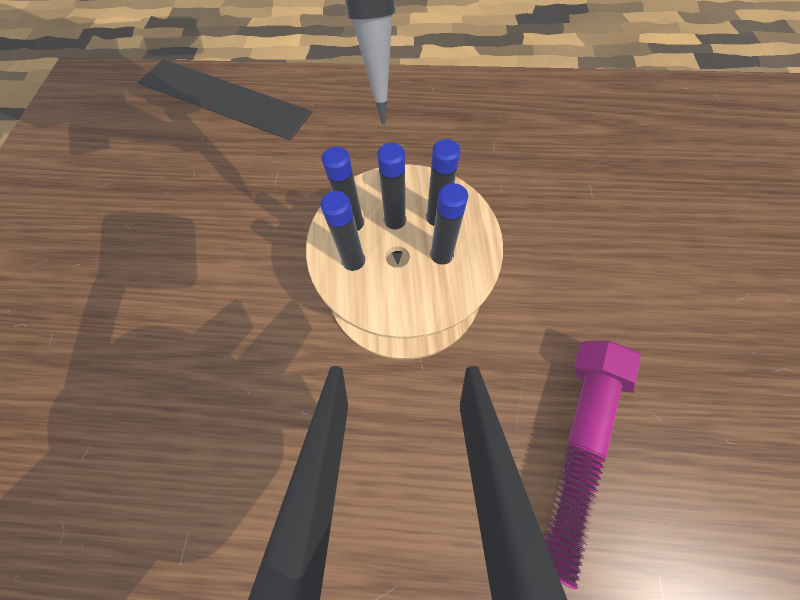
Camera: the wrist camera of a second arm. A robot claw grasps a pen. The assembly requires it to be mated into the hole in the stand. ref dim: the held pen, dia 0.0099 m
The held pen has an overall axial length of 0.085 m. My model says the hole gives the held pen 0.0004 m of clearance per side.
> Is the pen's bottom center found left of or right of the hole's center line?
left
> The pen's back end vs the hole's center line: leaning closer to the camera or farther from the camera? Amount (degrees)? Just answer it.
20° farther
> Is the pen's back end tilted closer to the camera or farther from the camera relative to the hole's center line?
farther
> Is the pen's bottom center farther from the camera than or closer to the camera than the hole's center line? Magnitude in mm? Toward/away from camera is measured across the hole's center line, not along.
0.2 mm closer
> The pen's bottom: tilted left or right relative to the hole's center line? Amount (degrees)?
2° right
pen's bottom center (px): (383, 123)
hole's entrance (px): (397, 256)
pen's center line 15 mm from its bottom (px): (375, 50)
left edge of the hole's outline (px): (385, 257)
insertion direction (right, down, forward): [0.02, 0.36, 0.93]
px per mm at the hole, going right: 2.2
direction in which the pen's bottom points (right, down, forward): [0.08, 0.66, 0.74]
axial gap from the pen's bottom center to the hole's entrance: 69.4 mm
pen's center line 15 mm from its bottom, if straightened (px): (378, 61)
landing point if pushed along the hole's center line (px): (394, 257)
